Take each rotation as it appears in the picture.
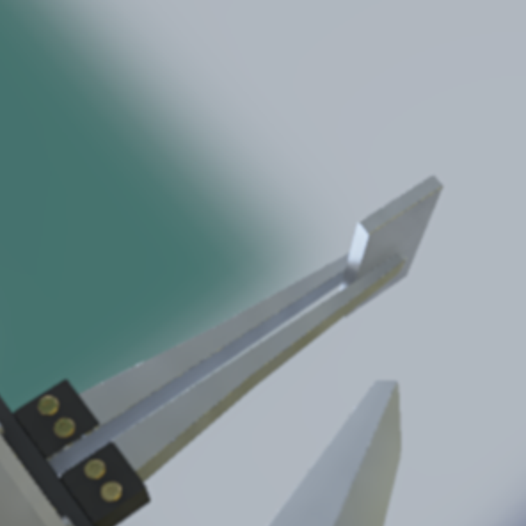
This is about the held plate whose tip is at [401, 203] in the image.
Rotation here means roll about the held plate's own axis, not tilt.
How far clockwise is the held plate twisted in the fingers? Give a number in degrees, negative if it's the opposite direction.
0.0
